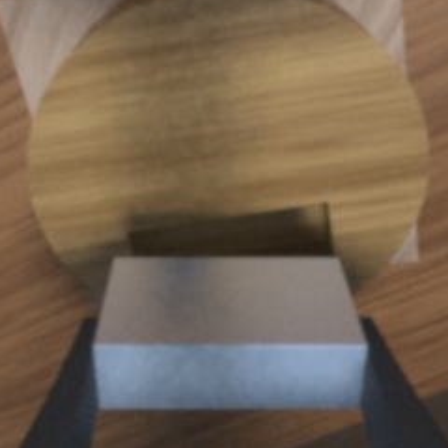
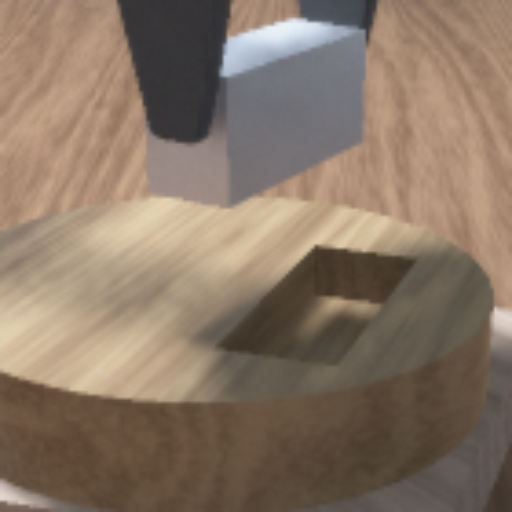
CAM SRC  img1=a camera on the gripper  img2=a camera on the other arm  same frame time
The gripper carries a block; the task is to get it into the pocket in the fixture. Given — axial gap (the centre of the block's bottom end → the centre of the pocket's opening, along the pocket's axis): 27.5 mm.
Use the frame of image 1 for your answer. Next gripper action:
Twist the block 10 degrees counterclockwise, as seen from its back end. Shift the block 13.0 mm away from the camera. Then guide it straight in.
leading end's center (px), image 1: (225, 285)
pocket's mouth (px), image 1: (232, 249)
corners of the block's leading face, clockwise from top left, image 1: (114, 257), (337, 257), (332, 313), (118, 313)
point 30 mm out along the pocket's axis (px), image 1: (238, 333)
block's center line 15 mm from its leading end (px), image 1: (228, 338)
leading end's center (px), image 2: (263, 165)
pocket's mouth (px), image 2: (325, 299)
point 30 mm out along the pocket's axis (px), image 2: (327, 160)
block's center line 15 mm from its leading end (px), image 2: (263, 92)
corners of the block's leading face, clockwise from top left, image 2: (147, 193), (292, 129), (363, 142), (228, 209)
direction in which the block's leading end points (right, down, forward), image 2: [-0.06, 0.92, 0.39]
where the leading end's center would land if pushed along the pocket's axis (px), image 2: (263, 292)
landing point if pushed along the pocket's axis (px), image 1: (222, 215)
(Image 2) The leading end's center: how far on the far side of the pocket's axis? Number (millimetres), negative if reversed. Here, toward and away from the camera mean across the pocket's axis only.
3.5
